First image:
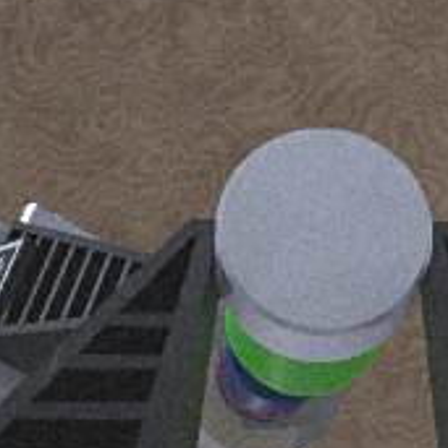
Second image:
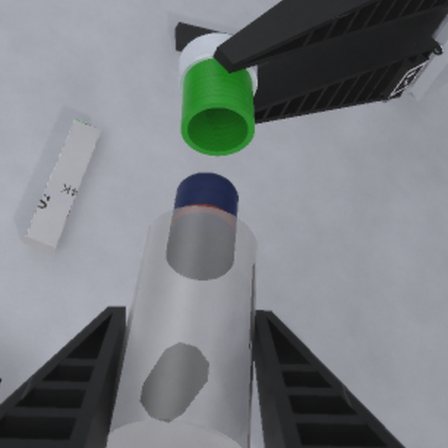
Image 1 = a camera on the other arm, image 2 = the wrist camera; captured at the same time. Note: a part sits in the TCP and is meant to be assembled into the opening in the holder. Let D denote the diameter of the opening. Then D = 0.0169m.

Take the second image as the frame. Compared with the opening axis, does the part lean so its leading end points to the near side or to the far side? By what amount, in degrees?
6.7° to the far side

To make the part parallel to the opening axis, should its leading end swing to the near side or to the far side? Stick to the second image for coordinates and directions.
Near side

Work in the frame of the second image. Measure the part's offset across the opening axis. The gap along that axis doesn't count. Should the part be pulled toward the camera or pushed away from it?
pushed

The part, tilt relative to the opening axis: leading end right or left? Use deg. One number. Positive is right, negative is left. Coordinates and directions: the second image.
+4.2

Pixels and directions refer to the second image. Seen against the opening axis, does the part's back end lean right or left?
Left
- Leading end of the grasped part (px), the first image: [282, 347]
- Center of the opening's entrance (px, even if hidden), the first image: [306, 312]
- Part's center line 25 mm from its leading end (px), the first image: [260, 376]
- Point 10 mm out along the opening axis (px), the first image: [301, 337]
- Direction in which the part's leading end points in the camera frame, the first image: [0.18, -0.48, -0.86]
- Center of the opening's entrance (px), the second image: [217, 130]
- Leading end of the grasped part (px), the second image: [207, 194]
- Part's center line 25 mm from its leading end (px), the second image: [198, 271]
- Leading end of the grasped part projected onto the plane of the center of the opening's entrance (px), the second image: [208, 123]
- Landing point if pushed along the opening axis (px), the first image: [293, 287]

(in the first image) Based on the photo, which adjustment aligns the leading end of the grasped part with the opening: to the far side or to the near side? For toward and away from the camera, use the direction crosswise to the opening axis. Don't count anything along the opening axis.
Near side

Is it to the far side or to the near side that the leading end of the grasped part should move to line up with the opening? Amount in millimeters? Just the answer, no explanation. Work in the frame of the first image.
3 mm to the near side
